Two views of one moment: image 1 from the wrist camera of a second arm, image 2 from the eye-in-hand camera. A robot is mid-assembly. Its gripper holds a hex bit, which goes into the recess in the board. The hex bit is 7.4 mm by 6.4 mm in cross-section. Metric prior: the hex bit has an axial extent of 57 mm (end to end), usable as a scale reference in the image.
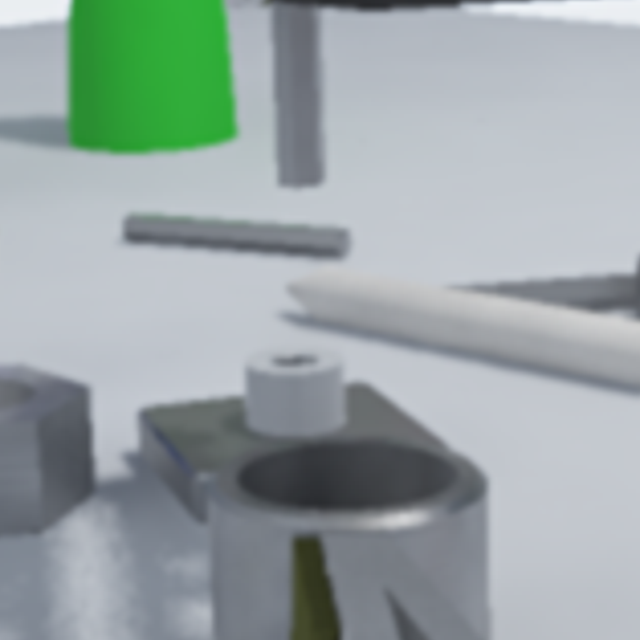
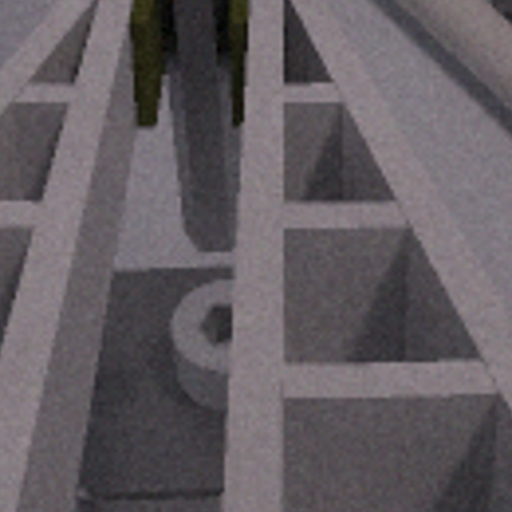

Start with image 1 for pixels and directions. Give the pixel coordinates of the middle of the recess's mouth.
[293, 359]
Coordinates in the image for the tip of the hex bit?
[301, 184]
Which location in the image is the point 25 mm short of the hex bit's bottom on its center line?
[296, 12]
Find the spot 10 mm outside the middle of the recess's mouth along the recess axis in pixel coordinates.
[291, 295]
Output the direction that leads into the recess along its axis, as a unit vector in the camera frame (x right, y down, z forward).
[0.05, 0.96, 0.26]
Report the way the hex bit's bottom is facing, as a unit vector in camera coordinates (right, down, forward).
[0.05, 0.96, 0.26]
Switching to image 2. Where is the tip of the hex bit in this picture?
[216, 232]
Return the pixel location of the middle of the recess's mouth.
[228, 324]
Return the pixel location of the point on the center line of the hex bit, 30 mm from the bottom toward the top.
[199, 41]
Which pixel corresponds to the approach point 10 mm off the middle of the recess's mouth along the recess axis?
[224, 279]
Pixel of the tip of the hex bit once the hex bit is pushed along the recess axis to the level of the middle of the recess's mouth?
[229, 369]
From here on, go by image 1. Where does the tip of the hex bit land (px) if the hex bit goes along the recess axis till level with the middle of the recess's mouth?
[307, 371]
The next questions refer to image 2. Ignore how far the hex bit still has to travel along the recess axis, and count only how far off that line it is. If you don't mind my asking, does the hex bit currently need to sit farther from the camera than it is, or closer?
farther
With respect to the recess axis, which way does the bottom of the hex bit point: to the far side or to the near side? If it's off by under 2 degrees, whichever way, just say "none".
none
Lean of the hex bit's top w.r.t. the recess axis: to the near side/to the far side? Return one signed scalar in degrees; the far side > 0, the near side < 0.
0
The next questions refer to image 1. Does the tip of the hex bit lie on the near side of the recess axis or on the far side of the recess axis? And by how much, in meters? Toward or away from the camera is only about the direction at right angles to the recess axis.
Near side, 0.0070 m
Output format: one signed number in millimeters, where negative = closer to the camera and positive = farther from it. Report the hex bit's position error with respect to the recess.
-7.0
